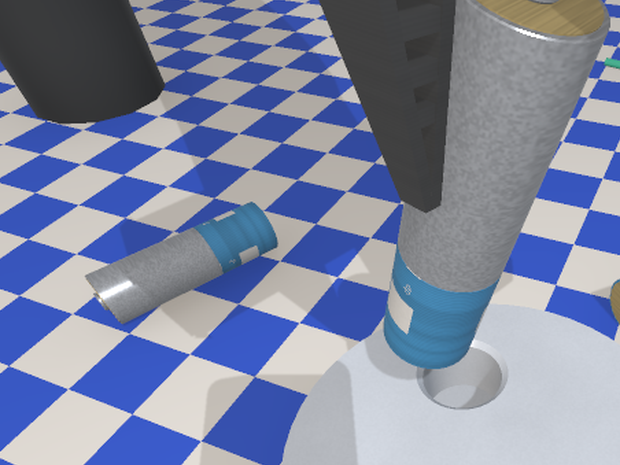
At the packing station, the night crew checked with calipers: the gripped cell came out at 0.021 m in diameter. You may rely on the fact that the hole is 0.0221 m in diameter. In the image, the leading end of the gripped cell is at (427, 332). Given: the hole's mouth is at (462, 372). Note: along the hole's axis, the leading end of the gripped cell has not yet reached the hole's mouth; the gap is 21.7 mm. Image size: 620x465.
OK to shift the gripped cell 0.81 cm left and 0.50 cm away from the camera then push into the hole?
No. That move goes the wrong way. Swing the gripped cell's top 14 degrees left and 8 degrees away from the camera, pivoting on its lower end. Move the gripped cell 0.81 cm right and 0.50 cm away from the camera. Then slide it straight in.
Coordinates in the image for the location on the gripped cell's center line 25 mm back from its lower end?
(450, 256)
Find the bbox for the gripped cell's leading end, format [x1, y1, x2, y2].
[383, 297, 470, 369]
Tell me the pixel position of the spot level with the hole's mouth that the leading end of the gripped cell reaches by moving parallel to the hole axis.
(433, 388)
